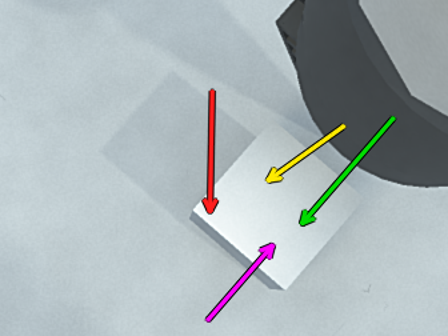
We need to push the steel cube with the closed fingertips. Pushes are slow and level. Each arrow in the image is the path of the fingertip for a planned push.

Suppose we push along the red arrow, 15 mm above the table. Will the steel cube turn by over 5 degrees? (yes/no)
yes
